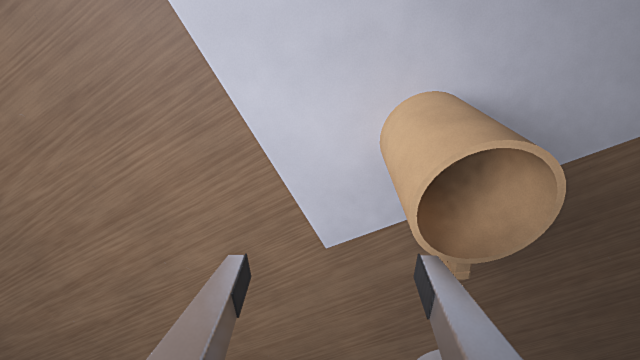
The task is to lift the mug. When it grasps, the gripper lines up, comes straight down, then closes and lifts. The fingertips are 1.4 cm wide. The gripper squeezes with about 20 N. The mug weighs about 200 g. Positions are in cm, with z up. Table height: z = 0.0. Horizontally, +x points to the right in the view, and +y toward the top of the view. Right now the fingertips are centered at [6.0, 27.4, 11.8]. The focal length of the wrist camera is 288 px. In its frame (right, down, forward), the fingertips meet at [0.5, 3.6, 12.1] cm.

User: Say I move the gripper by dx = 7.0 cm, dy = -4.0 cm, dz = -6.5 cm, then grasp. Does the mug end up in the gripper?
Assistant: Yes.
